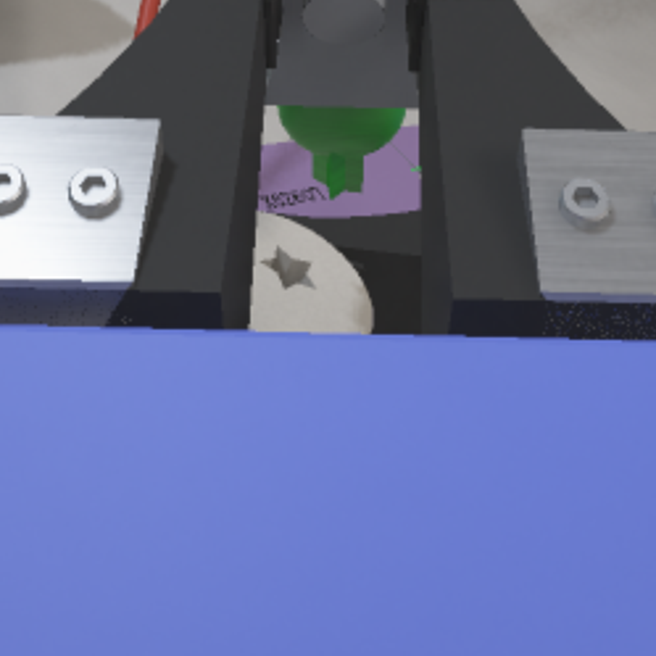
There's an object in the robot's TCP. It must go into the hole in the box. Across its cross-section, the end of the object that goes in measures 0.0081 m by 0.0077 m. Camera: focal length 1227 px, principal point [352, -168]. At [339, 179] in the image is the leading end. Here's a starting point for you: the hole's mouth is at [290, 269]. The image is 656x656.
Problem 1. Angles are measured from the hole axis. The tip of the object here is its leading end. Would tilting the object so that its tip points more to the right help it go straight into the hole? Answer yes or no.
no
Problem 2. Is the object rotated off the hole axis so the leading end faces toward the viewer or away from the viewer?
away
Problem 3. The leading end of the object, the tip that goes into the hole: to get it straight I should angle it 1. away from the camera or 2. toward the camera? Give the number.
2
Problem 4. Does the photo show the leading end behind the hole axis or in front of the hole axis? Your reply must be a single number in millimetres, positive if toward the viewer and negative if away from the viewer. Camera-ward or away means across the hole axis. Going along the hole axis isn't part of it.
-1.5
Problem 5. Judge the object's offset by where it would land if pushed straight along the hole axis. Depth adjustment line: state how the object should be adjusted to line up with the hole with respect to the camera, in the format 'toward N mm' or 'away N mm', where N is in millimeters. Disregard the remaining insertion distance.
toward 1.5 mm
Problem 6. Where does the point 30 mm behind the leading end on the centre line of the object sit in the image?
[343, 46]
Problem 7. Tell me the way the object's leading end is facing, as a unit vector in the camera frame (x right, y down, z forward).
[-0.02, 0.78, 0.63]
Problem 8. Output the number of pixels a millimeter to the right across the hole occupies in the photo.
6.6
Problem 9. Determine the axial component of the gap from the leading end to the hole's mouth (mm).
16.7 mm
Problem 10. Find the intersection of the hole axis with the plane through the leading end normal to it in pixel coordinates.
[336, 183]
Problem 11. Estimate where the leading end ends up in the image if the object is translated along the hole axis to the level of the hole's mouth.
[293, 264]
